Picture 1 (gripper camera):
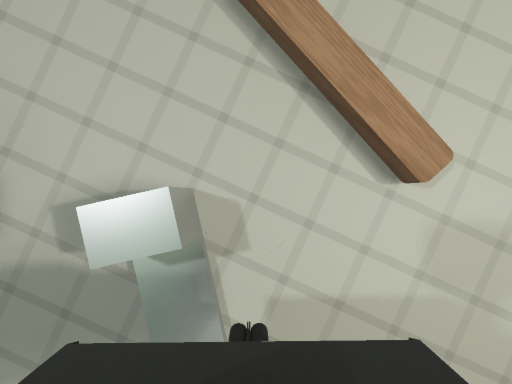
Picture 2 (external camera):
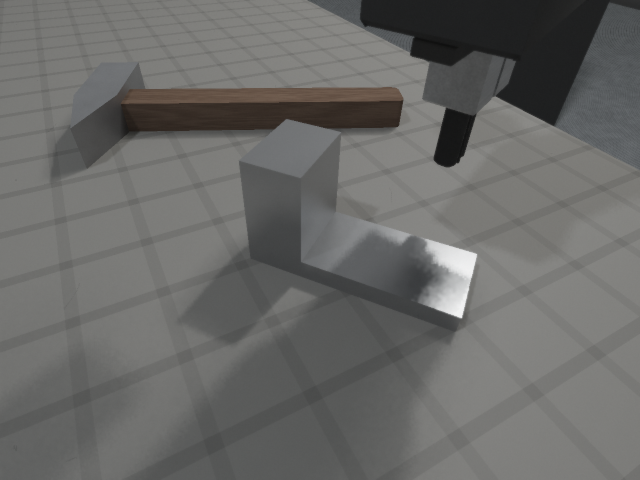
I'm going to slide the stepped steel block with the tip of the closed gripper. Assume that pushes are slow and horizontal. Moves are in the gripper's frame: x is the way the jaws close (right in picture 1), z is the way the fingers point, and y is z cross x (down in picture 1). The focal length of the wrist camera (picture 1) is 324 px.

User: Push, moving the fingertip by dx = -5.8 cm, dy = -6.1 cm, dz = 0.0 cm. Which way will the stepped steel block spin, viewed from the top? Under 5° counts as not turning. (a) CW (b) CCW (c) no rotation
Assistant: b
